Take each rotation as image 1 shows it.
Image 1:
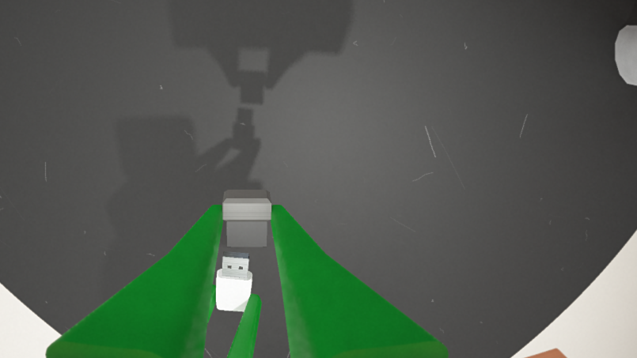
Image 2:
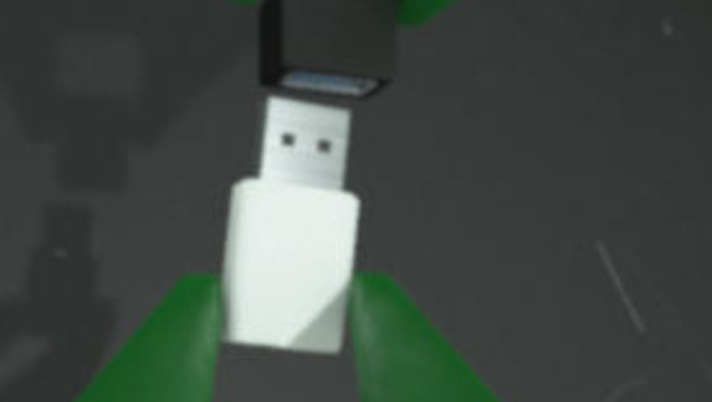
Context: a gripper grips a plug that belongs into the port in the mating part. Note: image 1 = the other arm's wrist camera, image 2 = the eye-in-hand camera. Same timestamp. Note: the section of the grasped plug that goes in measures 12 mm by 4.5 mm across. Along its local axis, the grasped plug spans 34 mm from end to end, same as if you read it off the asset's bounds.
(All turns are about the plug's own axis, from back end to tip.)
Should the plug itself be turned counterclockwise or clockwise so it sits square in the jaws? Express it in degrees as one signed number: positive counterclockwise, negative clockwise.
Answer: -18.1

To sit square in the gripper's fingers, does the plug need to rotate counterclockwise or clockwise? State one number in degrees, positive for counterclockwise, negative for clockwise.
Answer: -18.1
